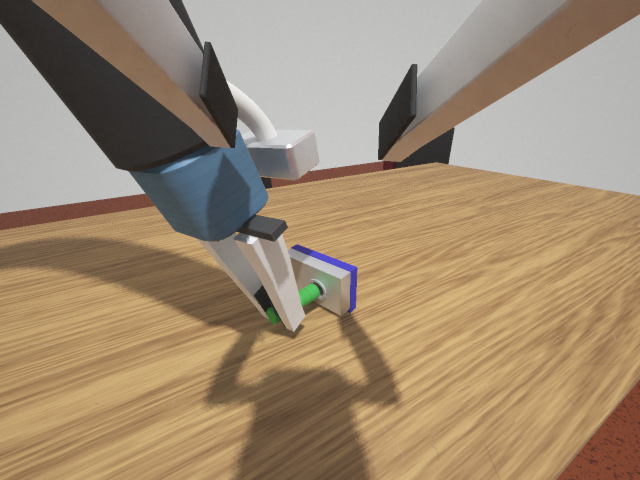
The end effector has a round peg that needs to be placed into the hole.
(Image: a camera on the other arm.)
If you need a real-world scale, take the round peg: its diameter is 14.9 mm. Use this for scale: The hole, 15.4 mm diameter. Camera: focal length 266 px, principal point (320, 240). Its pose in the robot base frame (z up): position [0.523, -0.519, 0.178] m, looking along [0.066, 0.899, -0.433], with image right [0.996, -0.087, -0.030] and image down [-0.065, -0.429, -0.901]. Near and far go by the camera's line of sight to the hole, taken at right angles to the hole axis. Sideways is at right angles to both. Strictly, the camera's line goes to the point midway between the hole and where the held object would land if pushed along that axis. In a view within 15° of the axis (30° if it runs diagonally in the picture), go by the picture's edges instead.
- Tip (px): (315, 290)
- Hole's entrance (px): (316, 290)
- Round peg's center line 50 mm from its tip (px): (272, 316)
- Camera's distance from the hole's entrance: 26.2 cm
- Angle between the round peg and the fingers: 71°
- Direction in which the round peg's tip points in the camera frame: [0.71, -0.32, 0.63]
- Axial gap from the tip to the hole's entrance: 1.8 mm
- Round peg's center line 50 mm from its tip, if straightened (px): (275, 318)
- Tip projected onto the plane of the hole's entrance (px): (316, 289)
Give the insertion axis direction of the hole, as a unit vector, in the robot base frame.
[0.71, 0.70, 0.00]
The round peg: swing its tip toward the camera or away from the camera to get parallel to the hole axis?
Away
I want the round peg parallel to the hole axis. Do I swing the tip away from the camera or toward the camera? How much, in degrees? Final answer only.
Away, 3°
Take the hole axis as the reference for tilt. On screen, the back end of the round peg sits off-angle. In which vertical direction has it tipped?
Up
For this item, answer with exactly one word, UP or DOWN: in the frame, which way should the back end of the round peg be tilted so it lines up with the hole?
DOWN
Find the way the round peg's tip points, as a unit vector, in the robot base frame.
[0.77, 0.64, 0.00]
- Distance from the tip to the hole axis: 1.1 mm
